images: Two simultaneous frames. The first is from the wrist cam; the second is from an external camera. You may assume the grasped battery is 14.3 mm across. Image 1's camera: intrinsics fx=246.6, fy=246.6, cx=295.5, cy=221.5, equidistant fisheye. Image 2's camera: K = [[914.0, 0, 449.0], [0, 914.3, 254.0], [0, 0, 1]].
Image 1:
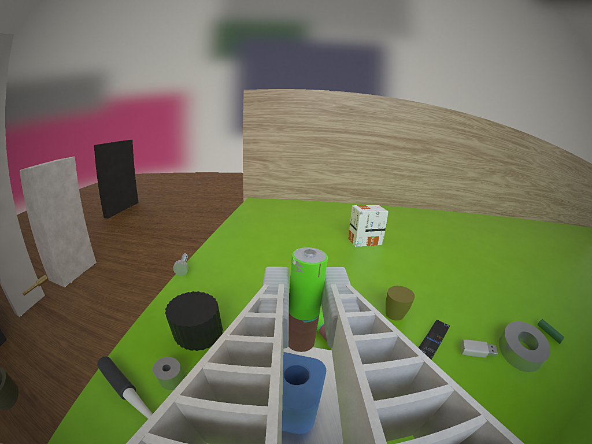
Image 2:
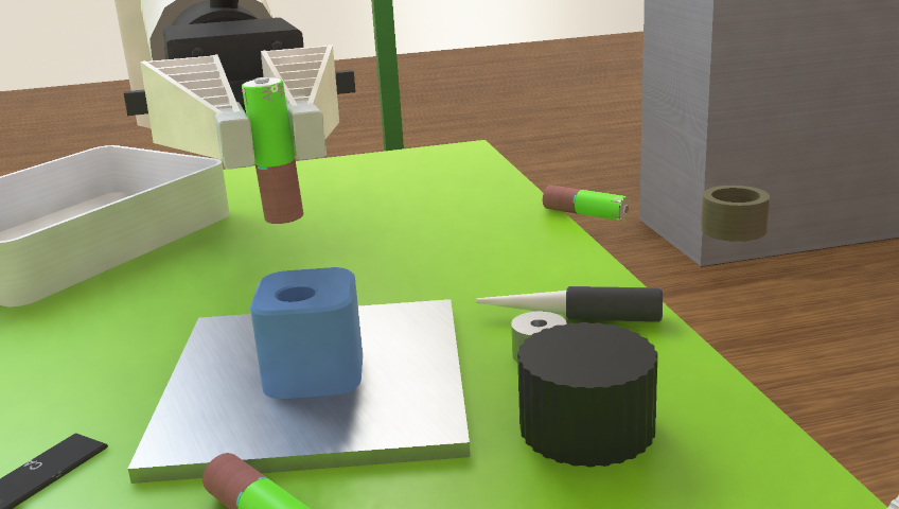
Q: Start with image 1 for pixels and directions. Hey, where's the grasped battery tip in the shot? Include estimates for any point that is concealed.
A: (300, 341)
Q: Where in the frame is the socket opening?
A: (296, 374)
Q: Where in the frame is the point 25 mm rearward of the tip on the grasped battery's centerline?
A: (304, 304)
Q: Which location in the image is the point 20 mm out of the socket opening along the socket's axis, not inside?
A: (298, 353)
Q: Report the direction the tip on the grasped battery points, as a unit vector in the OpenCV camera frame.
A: [-0.07, 0.94, 0.34]
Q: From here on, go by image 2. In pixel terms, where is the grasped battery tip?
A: (284, 217)
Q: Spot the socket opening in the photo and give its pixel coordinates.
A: (296, 292)
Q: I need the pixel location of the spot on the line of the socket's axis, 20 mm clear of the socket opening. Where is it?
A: (289, 243)
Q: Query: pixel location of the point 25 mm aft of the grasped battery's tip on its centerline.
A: (273, 151)
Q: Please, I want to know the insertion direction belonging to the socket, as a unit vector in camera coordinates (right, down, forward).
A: [0.06, 0.93, 0.37]
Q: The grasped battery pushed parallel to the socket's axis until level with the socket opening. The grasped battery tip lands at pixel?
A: (294, 292)
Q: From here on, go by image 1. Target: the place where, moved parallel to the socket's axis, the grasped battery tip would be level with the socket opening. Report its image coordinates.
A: (297, 374)
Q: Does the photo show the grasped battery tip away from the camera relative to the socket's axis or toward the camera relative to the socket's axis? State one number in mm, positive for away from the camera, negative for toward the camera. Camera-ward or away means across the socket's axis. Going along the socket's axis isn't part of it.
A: 0
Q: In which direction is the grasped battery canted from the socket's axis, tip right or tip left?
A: left
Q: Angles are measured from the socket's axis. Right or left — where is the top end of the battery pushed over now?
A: It is pushed over to the right.
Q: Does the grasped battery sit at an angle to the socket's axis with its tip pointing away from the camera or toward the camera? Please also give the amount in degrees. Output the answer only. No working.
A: 1 degree toward
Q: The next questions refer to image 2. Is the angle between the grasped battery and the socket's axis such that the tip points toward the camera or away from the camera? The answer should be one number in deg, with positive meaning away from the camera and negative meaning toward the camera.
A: 1
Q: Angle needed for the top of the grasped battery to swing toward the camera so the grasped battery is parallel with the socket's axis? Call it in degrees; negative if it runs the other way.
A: -1
